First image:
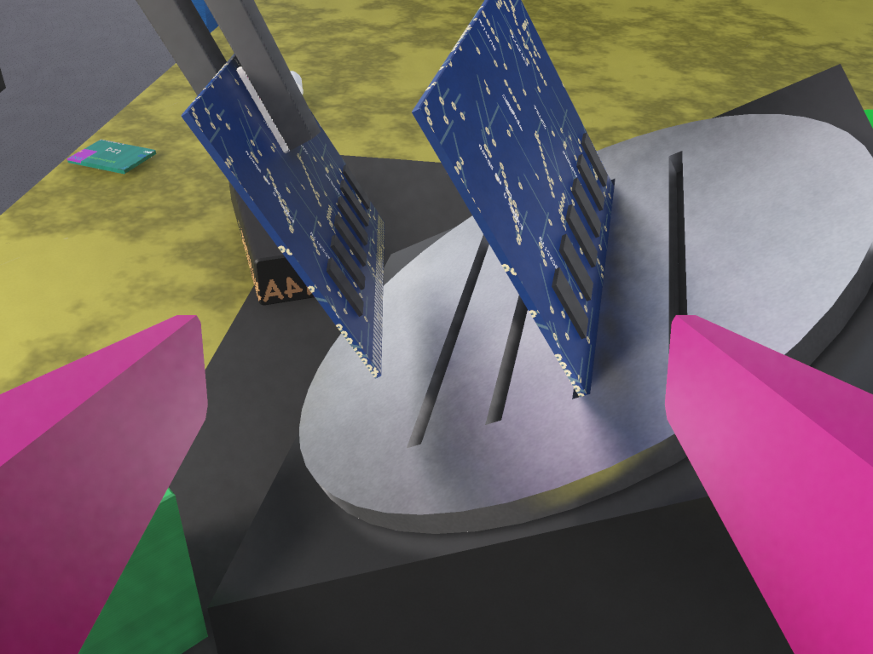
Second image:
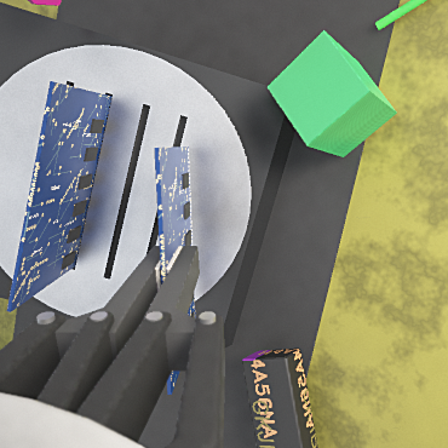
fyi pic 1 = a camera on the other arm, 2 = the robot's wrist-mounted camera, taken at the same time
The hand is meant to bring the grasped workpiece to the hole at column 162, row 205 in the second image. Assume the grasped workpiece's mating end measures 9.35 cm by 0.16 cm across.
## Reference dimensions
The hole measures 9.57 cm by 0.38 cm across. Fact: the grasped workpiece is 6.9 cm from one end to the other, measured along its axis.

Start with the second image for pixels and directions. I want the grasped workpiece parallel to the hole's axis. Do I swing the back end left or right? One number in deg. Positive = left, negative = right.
0

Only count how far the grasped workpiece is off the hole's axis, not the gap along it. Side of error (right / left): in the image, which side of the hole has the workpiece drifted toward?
Right

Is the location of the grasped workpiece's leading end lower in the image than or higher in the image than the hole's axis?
lower

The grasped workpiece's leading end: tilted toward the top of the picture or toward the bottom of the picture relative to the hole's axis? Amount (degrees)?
1° down

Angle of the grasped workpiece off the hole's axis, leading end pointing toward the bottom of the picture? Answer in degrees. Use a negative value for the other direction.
1

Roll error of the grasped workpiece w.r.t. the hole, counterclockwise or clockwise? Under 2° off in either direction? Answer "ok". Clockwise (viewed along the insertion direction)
counterclockwise

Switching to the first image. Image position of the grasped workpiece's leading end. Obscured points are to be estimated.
(381, 287)

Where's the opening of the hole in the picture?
(458, 319)

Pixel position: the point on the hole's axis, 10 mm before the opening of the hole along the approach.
(438, 288)

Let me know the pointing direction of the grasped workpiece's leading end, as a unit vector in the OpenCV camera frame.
[0.50, 0.75, 0.43]

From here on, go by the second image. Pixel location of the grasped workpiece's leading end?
(190, 239)

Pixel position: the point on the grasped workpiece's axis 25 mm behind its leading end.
(182, 250)

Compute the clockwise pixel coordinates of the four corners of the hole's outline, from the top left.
(180, 115), (187, 117), (145, 287), (138, 286)

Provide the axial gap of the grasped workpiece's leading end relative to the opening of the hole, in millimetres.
11.8

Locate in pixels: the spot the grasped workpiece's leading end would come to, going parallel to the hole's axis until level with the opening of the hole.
(194, 234)

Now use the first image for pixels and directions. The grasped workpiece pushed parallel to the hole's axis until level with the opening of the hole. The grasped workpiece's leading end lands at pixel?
(403, 320)

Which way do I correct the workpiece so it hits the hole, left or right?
right
